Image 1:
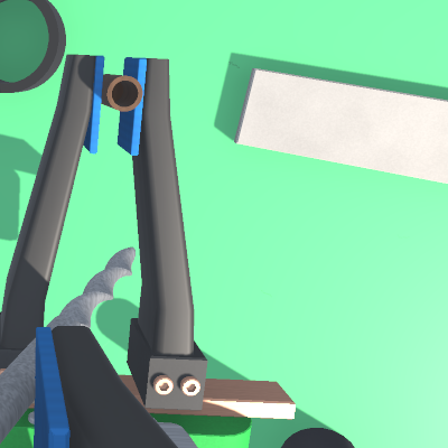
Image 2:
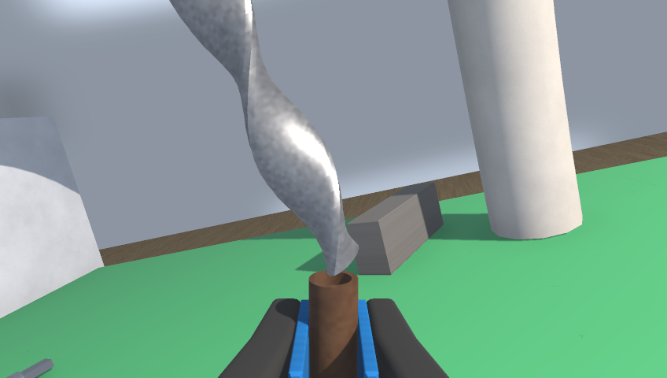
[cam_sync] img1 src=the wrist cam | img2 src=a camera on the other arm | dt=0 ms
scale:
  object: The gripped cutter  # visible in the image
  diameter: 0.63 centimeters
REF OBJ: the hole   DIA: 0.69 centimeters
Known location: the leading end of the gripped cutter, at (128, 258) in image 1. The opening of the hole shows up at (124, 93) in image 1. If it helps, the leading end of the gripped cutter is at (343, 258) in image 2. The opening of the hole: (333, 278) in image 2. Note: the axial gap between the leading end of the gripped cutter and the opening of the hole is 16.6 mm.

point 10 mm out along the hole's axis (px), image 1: (132, 95)
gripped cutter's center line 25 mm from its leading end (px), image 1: (98, 293)
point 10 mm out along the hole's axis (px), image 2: (333, 226)
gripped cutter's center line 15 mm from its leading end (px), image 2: (267, 108)
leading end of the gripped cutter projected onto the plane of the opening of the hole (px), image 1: (116, 239)
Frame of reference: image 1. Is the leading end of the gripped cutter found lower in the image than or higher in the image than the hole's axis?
lower
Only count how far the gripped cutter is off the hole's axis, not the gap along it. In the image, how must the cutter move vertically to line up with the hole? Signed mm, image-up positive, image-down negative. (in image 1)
+39 mm
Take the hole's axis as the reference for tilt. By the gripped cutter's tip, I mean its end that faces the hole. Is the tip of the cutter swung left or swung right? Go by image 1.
It's swung right.
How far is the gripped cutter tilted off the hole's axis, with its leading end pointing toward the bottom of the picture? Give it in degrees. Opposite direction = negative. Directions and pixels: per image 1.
-1
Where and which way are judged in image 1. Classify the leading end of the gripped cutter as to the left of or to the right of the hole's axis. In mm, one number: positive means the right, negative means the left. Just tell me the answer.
-1
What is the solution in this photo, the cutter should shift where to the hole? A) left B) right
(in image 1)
B
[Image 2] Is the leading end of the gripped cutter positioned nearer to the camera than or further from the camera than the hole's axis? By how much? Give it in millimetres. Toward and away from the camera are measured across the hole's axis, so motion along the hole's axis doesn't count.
nearer, 39 mm
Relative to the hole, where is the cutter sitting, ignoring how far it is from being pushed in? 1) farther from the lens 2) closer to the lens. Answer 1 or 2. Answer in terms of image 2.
2
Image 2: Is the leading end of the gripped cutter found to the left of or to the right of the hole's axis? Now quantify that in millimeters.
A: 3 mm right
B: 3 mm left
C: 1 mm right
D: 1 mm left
C
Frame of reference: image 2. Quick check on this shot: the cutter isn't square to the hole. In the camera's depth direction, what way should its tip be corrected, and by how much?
Toward the camera, 3°
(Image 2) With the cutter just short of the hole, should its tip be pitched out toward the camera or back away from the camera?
Out toward the camera
